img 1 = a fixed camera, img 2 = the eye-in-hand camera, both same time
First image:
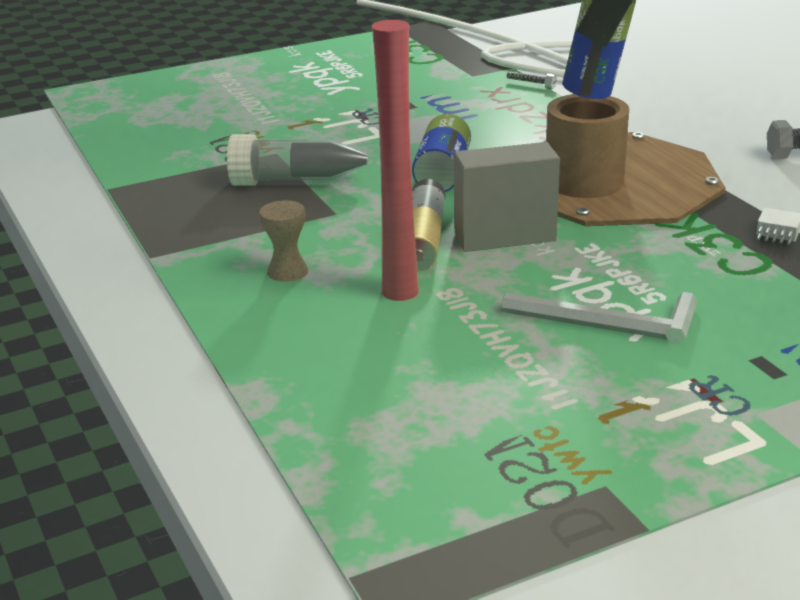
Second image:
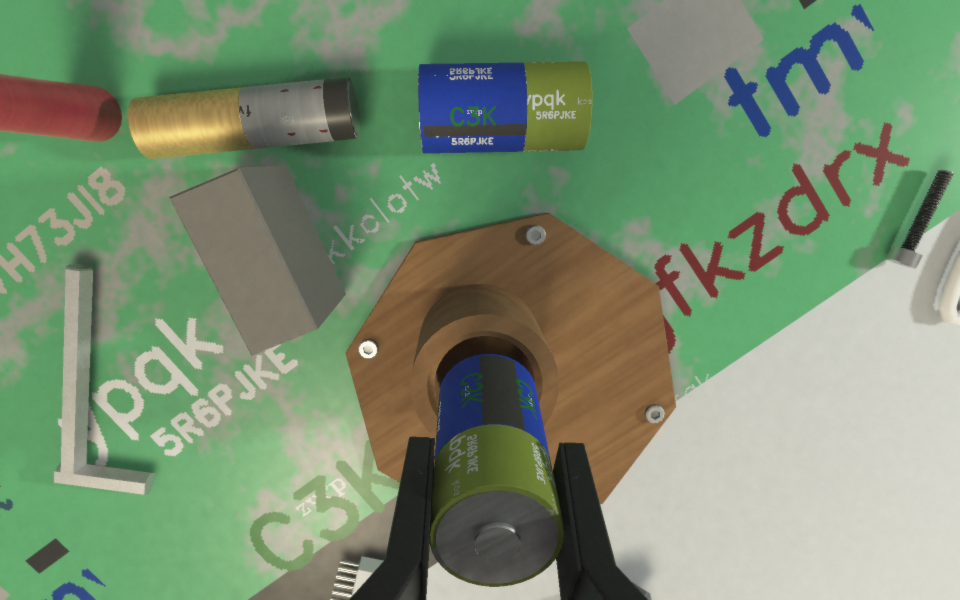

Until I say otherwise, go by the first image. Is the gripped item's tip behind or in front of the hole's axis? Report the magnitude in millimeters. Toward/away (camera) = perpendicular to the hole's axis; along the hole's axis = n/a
0 mm

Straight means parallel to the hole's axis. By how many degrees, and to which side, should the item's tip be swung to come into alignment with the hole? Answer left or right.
11 degrees, right

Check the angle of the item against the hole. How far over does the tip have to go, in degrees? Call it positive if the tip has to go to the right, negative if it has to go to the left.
+11°

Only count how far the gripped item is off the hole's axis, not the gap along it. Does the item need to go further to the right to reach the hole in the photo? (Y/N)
Y

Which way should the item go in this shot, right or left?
It should go right.
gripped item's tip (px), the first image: [586, 88]
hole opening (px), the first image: [588, 107]
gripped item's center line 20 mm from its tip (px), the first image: [595, 52]
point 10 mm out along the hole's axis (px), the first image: [589, 89]
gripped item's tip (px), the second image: [487, 395]
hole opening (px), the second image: [485, 386]
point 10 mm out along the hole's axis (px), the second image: [486, 400]
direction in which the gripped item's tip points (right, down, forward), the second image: [-0.02, -0.40, 0.91]
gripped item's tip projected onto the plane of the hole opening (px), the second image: [486, 382]
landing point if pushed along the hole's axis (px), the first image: [585, 107]

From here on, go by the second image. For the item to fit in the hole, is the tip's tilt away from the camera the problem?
No

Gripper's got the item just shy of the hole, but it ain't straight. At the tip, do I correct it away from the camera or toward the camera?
Away
